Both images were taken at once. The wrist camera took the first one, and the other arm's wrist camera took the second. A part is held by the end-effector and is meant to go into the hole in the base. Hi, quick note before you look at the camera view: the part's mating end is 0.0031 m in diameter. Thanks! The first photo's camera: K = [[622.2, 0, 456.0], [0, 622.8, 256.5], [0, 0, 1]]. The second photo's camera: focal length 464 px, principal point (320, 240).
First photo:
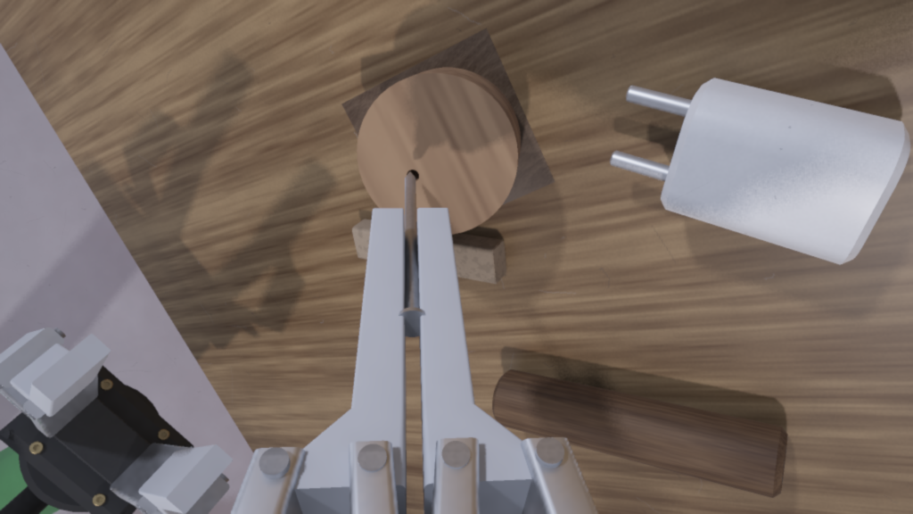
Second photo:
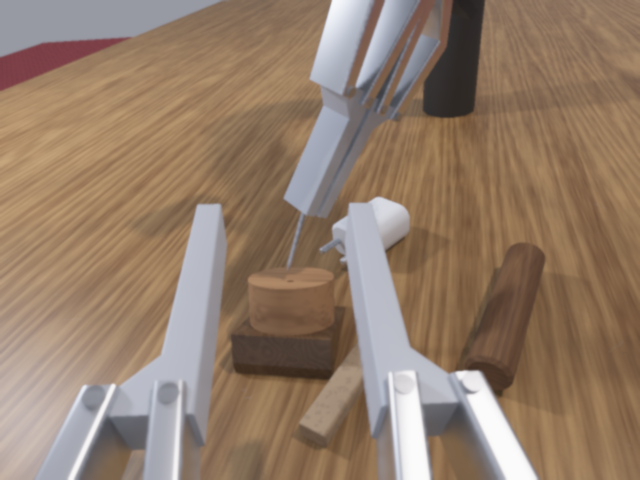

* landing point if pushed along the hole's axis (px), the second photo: (287, 280)
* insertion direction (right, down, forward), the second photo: [0.02, 0.98, 0.18]
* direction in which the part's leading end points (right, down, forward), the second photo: [-0.27, 0.95, 0.15]
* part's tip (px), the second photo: (287, 272)
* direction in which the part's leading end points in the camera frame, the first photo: [-0.07, -0.54, 0.84]
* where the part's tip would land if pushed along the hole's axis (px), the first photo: (413, 169)

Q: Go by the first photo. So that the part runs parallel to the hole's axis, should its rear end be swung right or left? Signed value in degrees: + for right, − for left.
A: -11

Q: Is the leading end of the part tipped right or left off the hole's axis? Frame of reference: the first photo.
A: left

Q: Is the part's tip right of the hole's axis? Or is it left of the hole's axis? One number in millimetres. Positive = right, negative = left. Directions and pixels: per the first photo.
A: +0.2
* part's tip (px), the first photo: (410, 172)
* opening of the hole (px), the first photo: (412, 175)
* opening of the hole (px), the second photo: (290, 281)

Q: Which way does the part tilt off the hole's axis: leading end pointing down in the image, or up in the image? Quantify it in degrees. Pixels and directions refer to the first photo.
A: 13 degrees up

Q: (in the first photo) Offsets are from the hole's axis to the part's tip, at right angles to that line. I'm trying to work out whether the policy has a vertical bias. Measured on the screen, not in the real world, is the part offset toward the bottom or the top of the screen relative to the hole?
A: Top

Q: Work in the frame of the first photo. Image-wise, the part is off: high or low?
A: High
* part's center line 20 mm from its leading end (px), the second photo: (297, 237)
